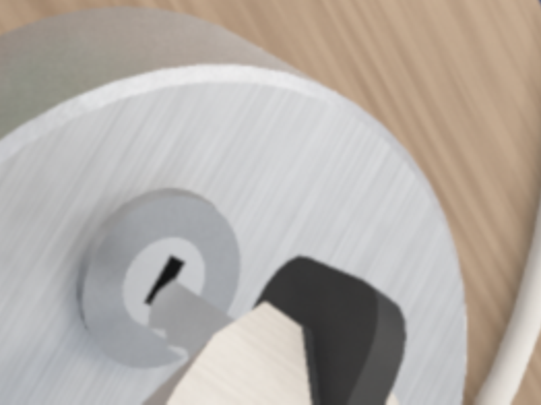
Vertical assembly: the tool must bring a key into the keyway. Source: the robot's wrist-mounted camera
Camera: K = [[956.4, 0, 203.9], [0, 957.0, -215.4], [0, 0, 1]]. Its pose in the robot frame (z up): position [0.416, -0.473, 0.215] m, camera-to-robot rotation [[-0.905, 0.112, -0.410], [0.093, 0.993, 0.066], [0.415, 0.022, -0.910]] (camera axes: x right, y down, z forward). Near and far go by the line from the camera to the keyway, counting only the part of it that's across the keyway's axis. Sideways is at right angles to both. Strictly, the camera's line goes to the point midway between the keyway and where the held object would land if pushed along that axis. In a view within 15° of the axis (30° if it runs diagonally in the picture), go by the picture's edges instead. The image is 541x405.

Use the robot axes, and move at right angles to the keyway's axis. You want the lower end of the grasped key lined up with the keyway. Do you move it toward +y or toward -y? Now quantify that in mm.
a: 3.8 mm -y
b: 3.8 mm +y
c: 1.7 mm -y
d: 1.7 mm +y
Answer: d
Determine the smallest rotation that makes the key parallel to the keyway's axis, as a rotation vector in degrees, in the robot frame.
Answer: [-17, -2, 0]
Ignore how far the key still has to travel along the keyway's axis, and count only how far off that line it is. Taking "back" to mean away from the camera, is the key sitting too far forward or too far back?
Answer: too far forward
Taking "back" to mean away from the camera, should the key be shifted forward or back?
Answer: back
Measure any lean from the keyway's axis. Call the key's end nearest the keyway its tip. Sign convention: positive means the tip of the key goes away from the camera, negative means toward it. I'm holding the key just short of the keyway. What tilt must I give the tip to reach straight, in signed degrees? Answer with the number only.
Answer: -16
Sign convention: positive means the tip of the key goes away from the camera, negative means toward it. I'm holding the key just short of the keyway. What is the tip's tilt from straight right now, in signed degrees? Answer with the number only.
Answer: 16
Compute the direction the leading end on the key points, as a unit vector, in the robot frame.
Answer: [-0.04, 0.30, -0.95]
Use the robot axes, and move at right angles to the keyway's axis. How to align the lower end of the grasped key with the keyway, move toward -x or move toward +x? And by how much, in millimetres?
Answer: 3.3 mm -x
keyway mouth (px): (164, 282)
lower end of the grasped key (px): (161, 304)
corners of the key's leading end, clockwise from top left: (158, 292), (171, 301), (163, 316), (150, 306)
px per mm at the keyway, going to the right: 7.2
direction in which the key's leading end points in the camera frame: [-0.33, 0.27, 0.90]
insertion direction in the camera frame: [-0.41, -0.02, 0.91]
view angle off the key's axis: 21°
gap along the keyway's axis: 7.3 mm
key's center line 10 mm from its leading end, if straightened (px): (189, 343)
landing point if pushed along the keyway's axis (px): (142, 278)
